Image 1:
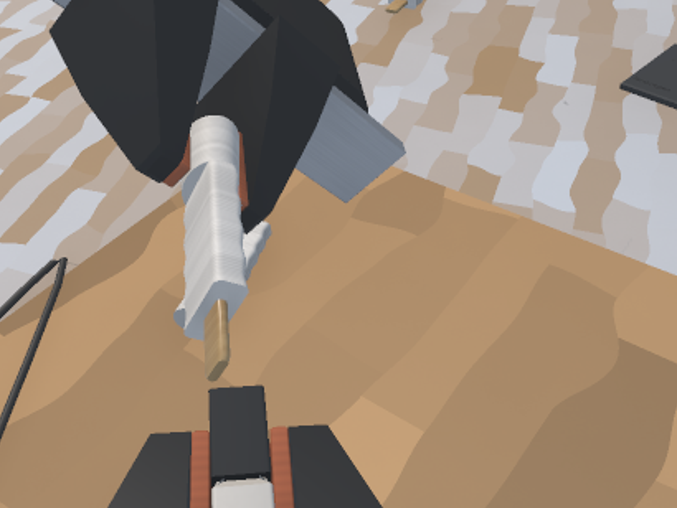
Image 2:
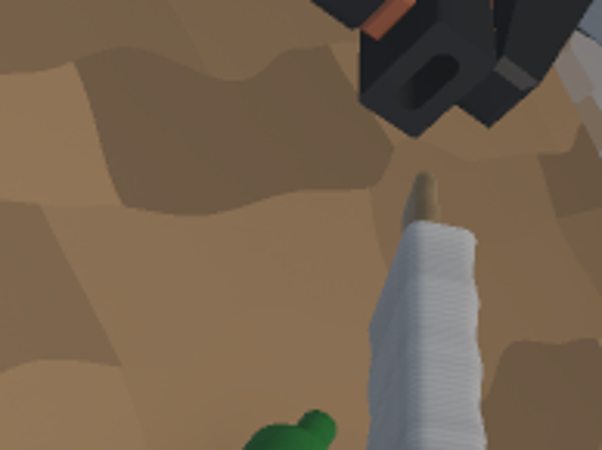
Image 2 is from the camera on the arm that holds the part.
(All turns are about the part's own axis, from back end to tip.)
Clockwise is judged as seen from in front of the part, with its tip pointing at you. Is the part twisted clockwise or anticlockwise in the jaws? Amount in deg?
16° anticlockwise
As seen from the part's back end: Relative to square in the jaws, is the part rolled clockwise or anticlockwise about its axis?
clockwise
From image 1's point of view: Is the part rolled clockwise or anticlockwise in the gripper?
anticlockwise
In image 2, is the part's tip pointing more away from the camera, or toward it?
away
